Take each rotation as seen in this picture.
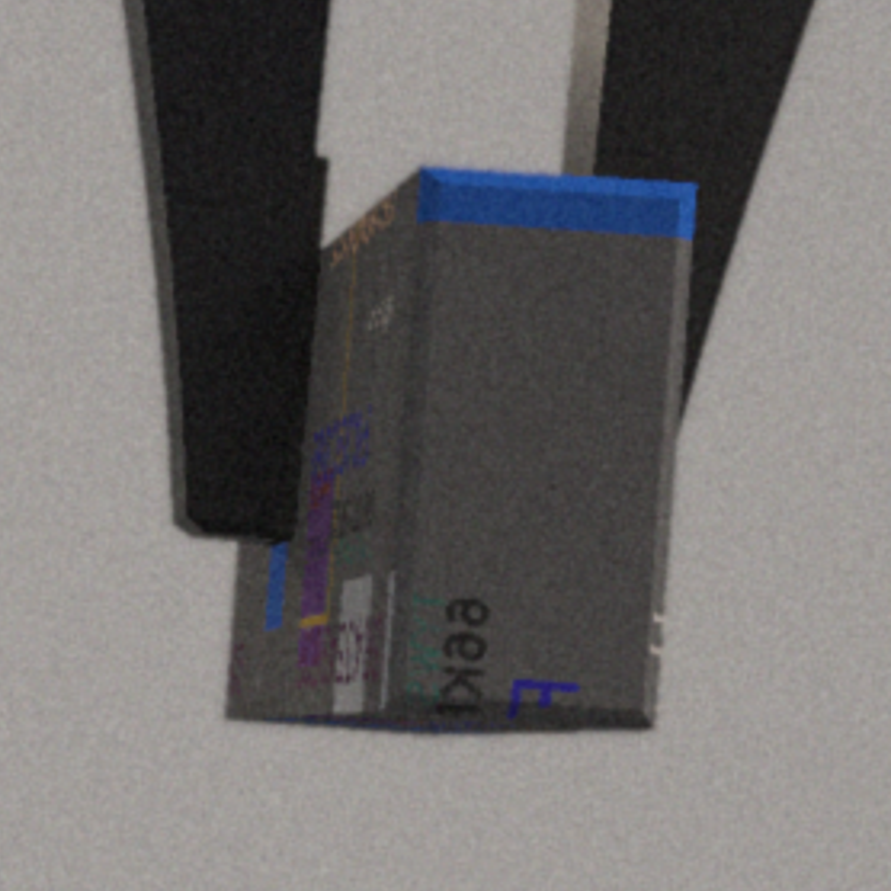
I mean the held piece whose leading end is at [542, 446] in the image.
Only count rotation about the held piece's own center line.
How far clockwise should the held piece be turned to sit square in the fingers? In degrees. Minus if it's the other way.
+1
